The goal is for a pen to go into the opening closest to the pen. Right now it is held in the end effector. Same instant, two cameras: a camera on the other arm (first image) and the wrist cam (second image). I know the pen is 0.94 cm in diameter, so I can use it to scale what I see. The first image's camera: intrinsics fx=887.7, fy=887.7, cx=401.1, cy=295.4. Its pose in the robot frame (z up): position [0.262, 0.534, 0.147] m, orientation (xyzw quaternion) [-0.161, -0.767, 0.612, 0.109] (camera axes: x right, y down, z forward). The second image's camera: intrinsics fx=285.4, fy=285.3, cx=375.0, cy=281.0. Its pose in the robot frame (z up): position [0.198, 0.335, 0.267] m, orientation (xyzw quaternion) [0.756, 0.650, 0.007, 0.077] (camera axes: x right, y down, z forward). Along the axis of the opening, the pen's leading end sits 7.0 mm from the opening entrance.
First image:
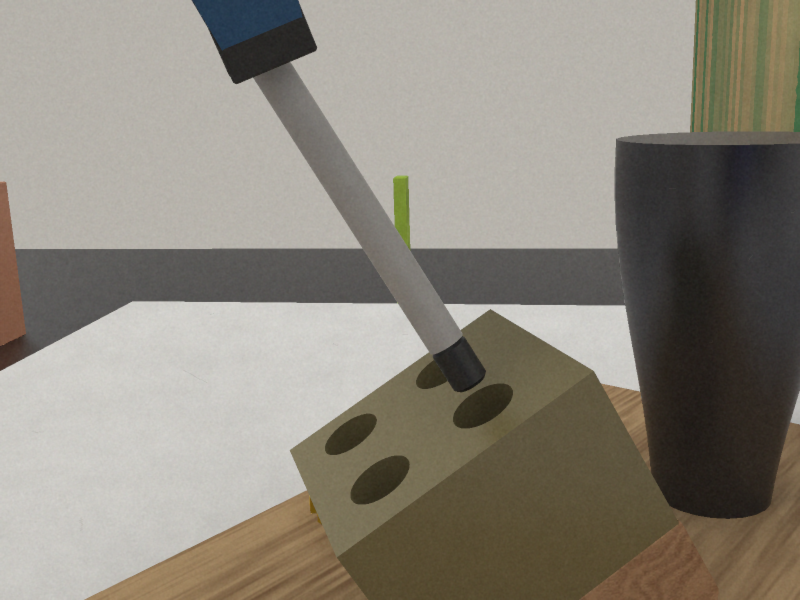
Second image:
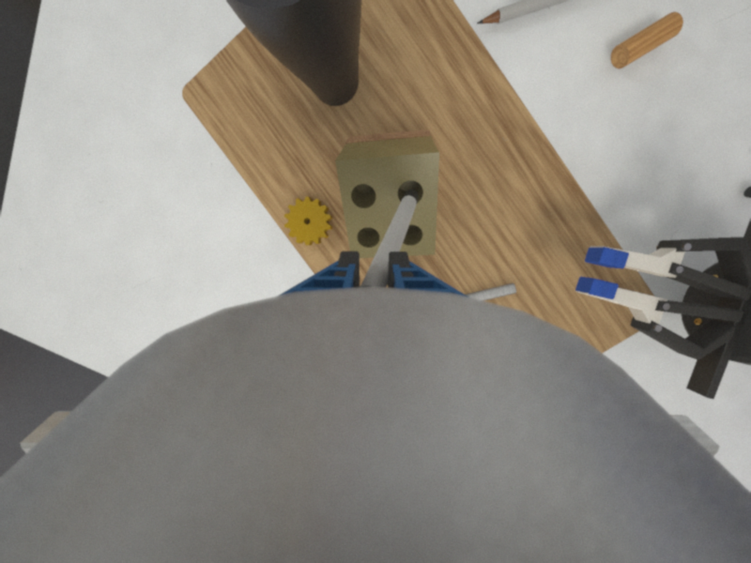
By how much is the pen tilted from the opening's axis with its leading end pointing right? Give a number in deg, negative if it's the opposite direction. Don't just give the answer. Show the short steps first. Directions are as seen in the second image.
Leading end at (411, 196)
50 mm back along its center line: (397, 230)
If it were straight, that would be at (416, 232)
The difference has a component of 19.0 px left
At about 1.98 px/mm, that's 19.0 / 1.98 = 9.6 mm
Its tail end leans asin(9.6 / 50) = 11° that way, so its leading end points right
Answer: 11

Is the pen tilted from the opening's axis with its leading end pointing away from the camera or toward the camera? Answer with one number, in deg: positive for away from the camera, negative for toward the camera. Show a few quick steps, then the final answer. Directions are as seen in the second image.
Leading end at (411, 196)
50 mm back along its center line: (397, 230)
If it were straight, that would be at (416, 232)
The difference has a component of 3.4 px toward the camera
At about 1.76 px/mm, that's 3.4 / 1.76 = 1.9 mm
Its tail end leans asin(1.9 / 50) = 2° that way, so its leading end points away from the camera
Answer: 2
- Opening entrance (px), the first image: (482, 405)
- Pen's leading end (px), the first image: (471, 383)
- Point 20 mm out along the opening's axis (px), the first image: (443, 343)
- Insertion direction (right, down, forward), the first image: [0.50, 0.80, 0.33]
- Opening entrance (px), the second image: (410, 193)
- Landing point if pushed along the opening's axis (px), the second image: (411, 192)
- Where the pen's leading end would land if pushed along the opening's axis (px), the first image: (485, 405)
